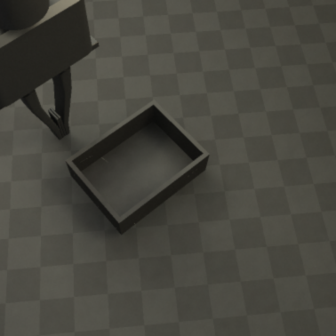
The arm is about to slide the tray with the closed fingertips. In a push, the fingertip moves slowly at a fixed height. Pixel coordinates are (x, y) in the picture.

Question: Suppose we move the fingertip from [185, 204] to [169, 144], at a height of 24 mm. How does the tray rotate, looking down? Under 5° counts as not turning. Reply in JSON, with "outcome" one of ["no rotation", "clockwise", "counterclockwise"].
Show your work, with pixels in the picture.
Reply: In the picture, it goes mostly up.
The center of mass is at [138, 167]. Projected to the push's height, it's at [137, 160].
The push's line passes right of the center of mass.
Pushing up, right of the center of mass, turns it counterclockwise.
Answer: {"outcome": "counterclockwise"}
